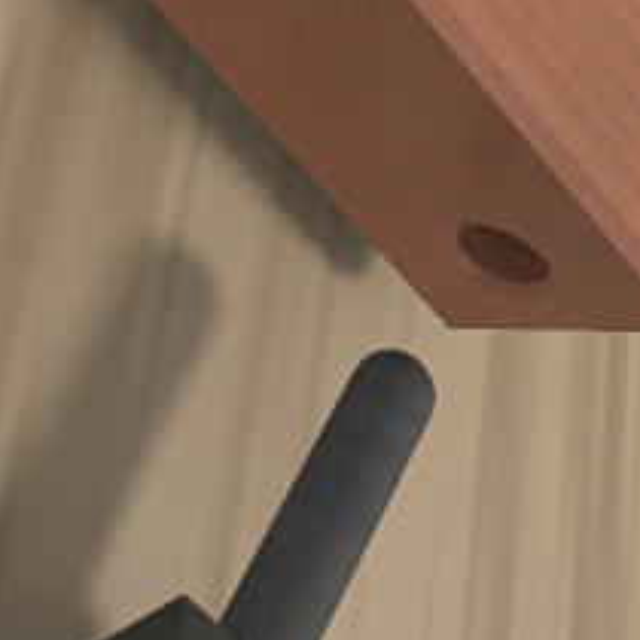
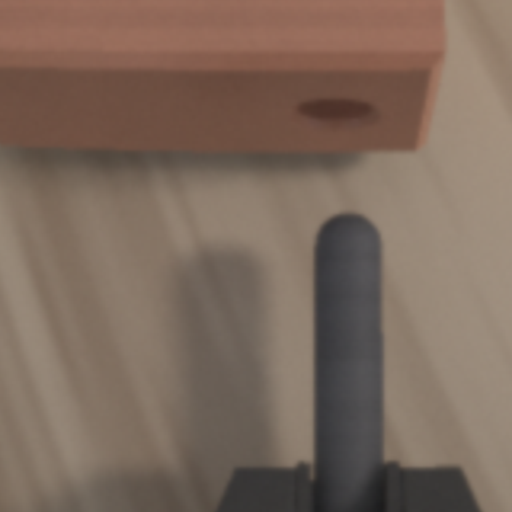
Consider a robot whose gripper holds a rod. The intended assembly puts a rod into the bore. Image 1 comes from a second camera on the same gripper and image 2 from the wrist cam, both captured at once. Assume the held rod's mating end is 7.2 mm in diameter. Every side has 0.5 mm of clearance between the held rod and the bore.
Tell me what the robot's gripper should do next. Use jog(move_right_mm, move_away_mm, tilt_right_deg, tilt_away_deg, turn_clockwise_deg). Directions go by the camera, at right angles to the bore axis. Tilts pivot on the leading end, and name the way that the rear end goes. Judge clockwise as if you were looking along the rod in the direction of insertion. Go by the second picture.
jog(-1.4, -6.6, 0, -3, 0)
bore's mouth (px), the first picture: (498, 261)
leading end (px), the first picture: (410, 358)
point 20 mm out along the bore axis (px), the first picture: (406, 473)
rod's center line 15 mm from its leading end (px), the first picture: (327, 518)
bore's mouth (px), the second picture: (334, 115)
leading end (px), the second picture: (348, 213)
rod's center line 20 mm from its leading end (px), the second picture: (348, 398)
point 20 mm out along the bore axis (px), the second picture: (334, 304)
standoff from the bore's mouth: 9 mm
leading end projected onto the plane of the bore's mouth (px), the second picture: (347, 135)
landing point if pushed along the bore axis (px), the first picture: (449, 273)
